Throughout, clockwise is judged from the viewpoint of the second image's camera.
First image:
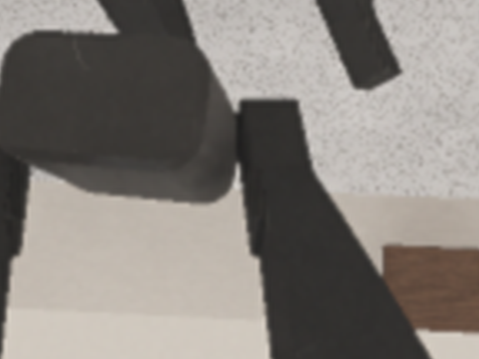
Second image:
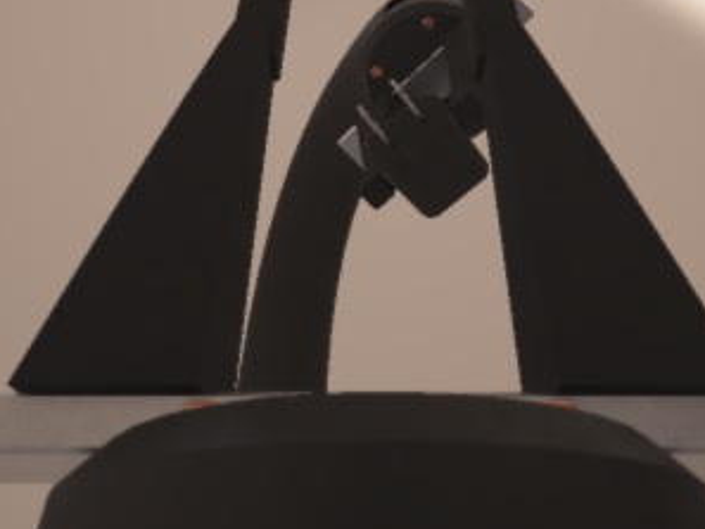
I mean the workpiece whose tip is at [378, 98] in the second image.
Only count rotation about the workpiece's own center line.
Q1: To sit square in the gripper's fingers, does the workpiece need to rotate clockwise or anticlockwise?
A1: clockwise
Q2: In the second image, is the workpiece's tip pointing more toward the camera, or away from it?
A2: toward
